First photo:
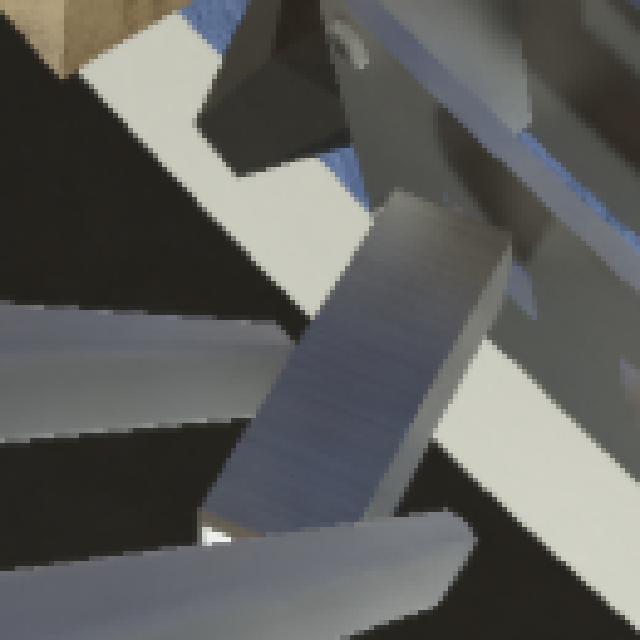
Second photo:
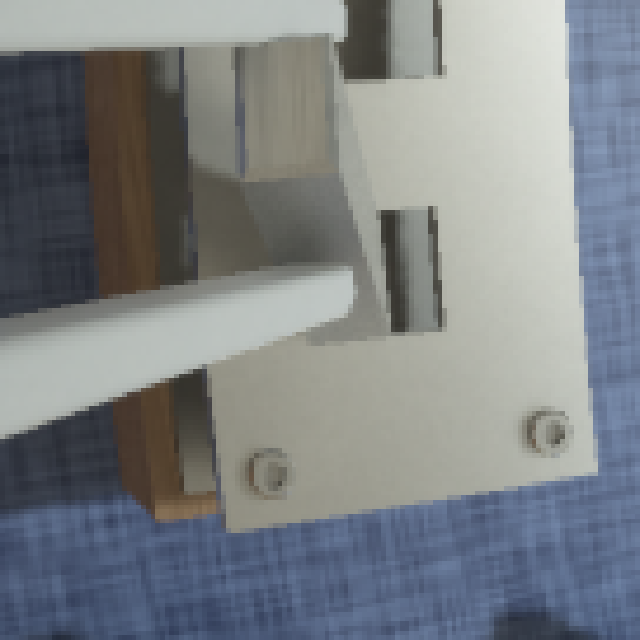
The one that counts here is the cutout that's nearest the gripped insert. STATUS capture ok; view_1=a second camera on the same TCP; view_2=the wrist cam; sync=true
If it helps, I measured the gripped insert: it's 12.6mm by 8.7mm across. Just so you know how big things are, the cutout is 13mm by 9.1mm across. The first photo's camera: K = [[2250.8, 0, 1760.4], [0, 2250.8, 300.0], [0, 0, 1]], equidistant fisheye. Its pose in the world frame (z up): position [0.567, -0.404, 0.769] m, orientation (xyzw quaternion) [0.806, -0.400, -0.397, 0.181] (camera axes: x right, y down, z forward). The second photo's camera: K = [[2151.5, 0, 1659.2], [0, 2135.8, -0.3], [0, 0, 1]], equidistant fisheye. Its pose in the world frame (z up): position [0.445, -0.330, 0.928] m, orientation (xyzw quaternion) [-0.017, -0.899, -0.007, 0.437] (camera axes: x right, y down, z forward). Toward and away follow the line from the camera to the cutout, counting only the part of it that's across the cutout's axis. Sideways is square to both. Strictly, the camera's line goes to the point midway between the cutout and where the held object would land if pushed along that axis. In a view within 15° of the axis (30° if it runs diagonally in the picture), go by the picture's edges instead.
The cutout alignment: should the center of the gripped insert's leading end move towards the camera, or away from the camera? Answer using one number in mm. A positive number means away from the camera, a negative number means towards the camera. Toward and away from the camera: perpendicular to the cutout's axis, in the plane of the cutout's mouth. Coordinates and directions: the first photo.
6.5

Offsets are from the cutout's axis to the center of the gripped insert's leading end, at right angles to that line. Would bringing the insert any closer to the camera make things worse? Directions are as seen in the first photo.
Yes

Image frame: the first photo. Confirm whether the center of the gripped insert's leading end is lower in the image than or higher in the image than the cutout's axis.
higher

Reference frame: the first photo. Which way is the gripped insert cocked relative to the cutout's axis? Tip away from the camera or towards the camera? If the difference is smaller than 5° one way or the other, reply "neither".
away

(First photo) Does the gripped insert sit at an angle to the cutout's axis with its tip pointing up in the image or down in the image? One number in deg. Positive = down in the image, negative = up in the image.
-14

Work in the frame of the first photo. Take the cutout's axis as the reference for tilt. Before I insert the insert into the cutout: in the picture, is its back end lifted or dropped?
Dropped
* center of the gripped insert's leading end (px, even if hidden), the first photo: (452, 241)
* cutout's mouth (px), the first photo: (491, 258)
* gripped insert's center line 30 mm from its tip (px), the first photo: (330, 455)
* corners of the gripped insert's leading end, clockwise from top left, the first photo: (405, 193), (509, 233), (499, 288), (397, 249)
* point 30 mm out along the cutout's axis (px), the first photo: (264, 456)
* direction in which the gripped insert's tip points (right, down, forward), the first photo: [-0.08, -0.61, 0.79]
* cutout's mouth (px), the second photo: (400, 272)
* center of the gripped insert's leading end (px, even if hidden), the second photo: (345, 284)
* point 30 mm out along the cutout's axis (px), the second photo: (500, 306)
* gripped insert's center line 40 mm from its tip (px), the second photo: (291, 125)
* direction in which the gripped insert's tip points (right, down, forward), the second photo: [-0.43, 0.45, 0.79]
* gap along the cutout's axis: 3.8 mm
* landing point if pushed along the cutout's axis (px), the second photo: (335, 280)
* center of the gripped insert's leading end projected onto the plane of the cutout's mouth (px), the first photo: (482, 216)
